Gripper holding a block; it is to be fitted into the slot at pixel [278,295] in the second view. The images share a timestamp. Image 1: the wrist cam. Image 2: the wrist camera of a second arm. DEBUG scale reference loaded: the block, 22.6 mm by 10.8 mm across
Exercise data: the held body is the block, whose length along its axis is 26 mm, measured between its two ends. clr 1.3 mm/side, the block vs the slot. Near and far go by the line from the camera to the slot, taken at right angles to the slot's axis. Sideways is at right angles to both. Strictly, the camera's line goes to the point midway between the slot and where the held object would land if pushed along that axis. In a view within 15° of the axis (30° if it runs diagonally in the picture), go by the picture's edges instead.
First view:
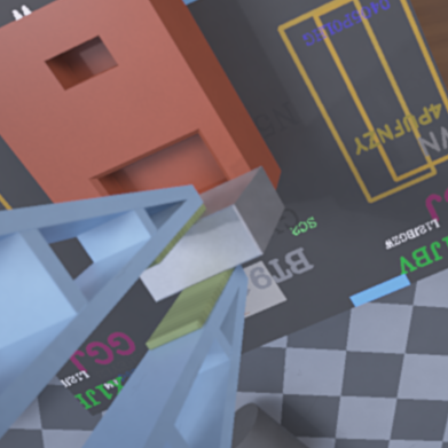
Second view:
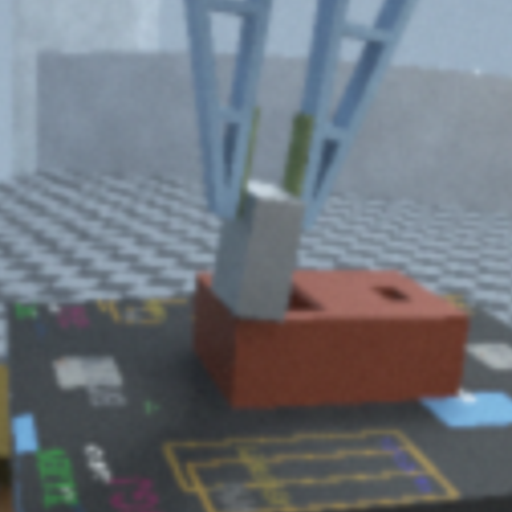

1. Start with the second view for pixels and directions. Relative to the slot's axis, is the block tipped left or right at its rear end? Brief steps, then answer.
Leading end at (245, 305)
20 mm back along its center line: (261, 216)
If it were straight, that would be at (249, 215)
The difference has a component of 11.4 px right
At about 4.62 px/mm, that's 11.4 / 4.62 = 2.5 mm
Its rear end leans asin(2.5 / 20) = 7° that way, so its leading end points left
Answer: Right

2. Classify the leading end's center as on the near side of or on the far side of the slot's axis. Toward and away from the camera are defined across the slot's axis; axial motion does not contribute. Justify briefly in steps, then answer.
The second view: leading end at (245, 305), slot at (278, 295)
The first view: leading end at (229, 206), slot at (163, 183)
Let g be the gap along the axis, d the offset away from the second view's camera, and s the offset to the right in the second view
s ≈ -7.4 mm
In the second view it looks -2.6 mm out along the axis: 0.97 g + 0.26 d = -2.6
In the first view it looks 14.5 mm across the axis (right is positive): -0.7 d - 0.71 s = 14.5
Solving: g = 0.9 mm, d = -13.2 mm
Answer: Near side

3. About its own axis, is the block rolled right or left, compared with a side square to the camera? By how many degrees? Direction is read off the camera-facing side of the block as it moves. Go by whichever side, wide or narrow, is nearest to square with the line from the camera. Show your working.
Across its leading end, its midline runs from (222, 302) to (268, 307)
Square to the camera, that would run from (221, 300) to (269, 309)
So it's rolled about 19° right
Answer: Right, 19°

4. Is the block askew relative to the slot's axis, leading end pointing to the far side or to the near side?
Near side

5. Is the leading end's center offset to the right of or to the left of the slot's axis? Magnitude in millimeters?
Left, 7.4 mm
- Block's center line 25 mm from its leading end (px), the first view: (195, 252)
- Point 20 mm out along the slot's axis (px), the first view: (132, 226)
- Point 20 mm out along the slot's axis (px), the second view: (283, 211)
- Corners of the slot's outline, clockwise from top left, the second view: (237, 282), (288, 281), (323, 310), (266, 311)
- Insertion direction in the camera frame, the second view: [-0.02, 0.92, 0.38]
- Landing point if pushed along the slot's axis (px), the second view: (245, 308)
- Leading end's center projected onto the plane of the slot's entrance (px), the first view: (230, 205)

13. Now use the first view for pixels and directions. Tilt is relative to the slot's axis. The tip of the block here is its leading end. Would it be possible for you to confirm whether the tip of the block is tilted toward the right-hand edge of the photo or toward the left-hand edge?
It is tilted toward the right-hand edge.

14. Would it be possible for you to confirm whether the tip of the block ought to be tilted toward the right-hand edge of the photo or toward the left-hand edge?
It ought to be tilted toward the left-hand edge.
